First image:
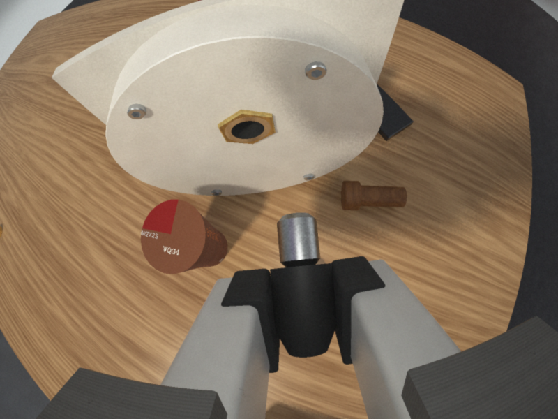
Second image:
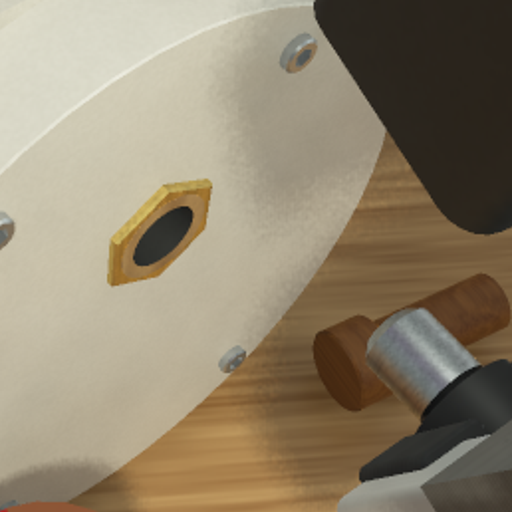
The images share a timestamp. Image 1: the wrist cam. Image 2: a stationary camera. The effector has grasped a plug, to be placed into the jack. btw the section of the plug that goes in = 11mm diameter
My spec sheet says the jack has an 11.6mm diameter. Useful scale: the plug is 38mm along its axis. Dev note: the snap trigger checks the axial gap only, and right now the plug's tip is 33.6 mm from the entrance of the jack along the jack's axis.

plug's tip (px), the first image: [295, 215]
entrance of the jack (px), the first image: [247, 130]
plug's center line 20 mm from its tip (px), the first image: [302, 288]
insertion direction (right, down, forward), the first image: [-0.14, -0.96, 0.25]
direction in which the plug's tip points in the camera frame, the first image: [-0.08, -0.97, 0.24]
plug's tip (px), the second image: [388, 329]
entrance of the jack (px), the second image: [163, 236]
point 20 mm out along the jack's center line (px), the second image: [254, 327]
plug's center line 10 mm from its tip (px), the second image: [439, 381]
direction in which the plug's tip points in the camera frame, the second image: [-0.57, -0.67, 0.47]
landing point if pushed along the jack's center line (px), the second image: [225, 176]
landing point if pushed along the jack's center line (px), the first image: [278, 115]

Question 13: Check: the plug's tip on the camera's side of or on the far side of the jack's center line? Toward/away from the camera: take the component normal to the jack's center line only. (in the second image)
far side

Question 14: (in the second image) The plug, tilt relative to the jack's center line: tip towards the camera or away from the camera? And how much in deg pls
2° away
